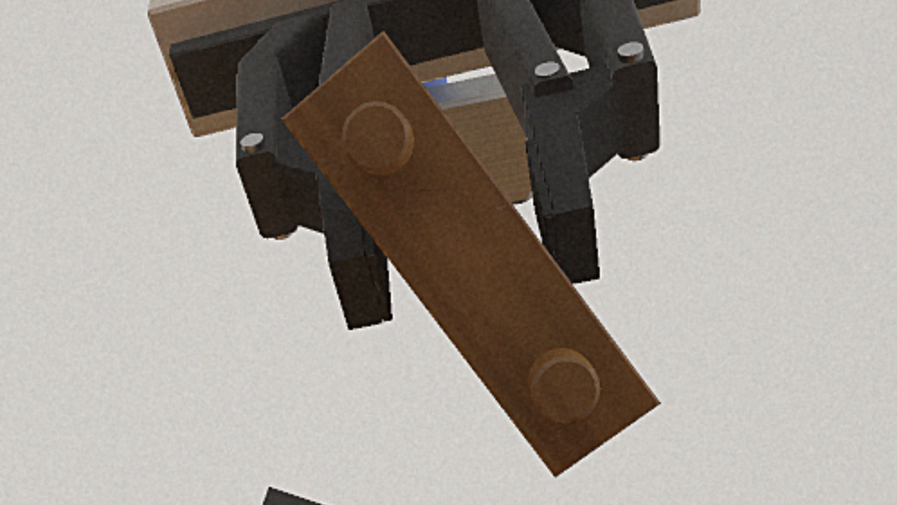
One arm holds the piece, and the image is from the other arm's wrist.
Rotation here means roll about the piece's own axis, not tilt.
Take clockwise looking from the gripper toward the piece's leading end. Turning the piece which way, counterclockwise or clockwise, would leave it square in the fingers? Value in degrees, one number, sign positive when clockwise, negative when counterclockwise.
-26.3
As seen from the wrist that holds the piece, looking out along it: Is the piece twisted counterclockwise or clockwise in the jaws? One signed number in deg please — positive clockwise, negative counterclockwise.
26.3
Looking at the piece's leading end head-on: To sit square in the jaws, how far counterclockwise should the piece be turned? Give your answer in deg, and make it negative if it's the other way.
-26.3
